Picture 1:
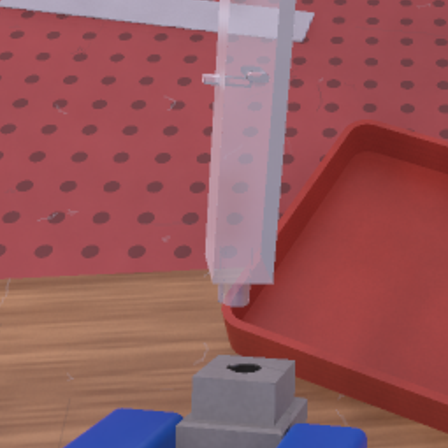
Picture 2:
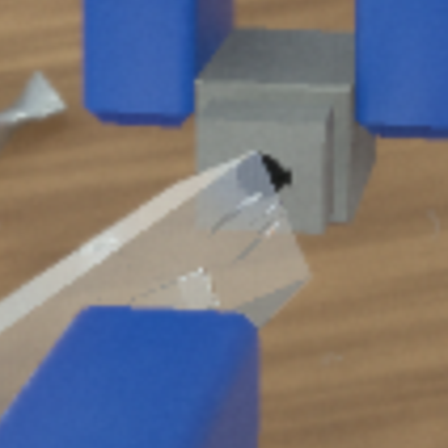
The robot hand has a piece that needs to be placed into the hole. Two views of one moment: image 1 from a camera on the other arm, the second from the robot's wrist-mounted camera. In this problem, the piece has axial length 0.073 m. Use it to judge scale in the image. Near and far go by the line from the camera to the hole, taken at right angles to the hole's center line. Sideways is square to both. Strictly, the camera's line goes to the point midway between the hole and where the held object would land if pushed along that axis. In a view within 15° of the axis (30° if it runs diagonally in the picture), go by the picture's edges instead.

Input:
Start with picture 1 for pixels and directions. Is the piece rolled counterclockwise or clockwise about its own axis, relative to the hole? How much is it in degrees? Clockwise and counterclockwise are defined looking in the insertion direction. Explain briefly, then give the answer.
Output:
Across its tip, its midline runs from (219, 302) to (250, 301)
Matched to the hole, that would run from (220, 299) to (250, 304)
So it's rolled about 26° counterclockwise
Answer: counterclockwise, 26°
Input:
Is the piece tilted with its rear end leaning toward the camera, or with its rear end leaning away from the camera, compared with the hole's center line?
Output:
toward
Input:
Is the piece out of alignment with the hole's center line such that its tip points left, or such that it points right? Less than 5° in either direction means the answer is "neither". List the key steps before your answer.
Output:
Tip at (235, 302)
30 mm back along its center line: (251, 76)
If it were straight, that would be at (239, 73)
The difference has a component of 11.9 px right
At about 8.14 px/mm, that's 11.9 / 8.14 = 1.5 mm
Its rear end leans asin(1.5 / 30) = 3° that way, so its tip points left
Answer: neither
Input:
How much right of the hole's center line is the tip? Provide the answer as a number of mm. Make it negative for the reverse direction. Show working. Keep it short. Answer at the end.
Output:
Tip at (235, 302), hole at (245, 368)
Gap along the axis ≈ 9.0 mm
Pushed straight in, it lands at (234, 367)
Its miss has a component of 11.4 px left
Scale that way ≈ 7.64 px/mm
Offset = 11.4 / 7.64 = 1.5 mm
Answer: -1.5
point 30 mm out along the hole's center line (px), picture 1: (249, 144)
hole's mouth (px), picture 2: (260, 176)
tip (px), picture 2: (259, 216)
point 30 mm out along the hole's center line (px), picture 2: (181, 322)
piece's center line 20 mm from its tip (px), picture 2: (181, 280)
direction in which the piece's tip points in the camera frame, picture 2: [0.17, -0.01, 0.99]
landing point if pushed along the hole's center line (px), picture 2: (278, 177)
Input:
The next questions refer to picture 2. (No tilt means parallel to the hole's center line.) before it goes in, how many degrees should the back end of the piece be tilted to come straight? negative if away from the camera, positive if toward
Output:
-4°
